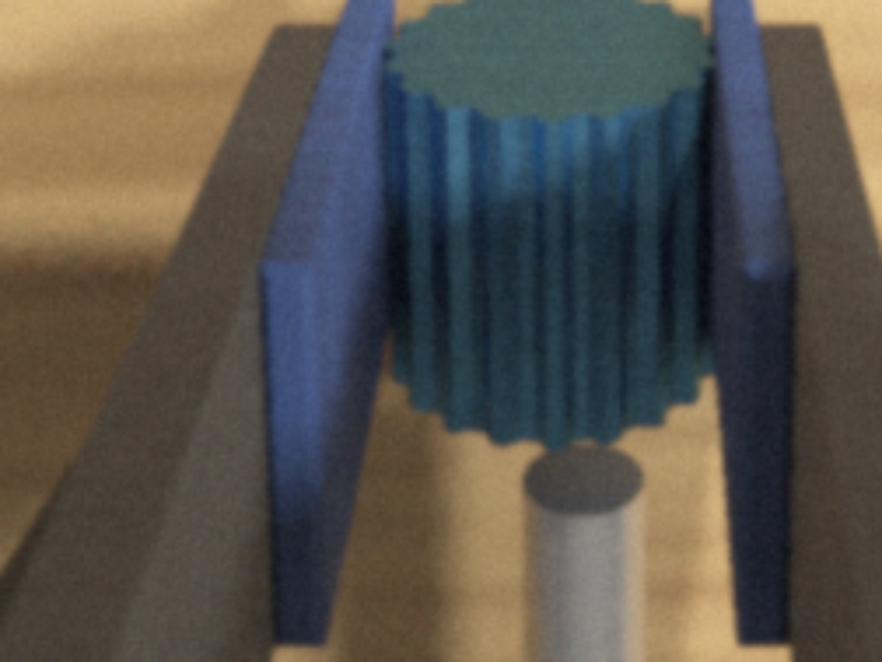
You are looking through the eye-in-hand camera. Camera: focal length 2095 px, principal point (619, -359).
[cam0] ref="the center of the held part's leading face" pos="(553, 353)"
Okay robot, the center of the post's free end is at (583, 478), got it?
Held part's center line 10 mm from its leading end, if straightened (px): (552, 184)
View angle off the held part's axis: 58°
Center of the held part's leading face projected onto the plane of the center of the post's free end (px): (554, 467)
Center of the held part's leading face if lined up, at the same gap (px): (582, 364)
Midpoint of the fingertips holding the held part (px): (552, 124)
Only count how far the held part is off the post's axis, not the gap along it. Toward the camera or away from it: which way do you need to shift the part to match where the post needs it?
Toward
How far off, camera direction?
1.1 mm too far from the camera.
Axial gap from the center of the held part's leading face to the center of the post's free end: 6.9 mm
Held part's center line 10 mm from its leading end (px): (552, 184)
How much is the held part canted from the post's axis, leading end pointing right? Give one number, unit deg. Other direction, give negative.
0
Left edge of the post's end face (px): (522, 479)
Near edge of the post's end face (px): (584, 517)
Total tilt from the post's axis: 0°
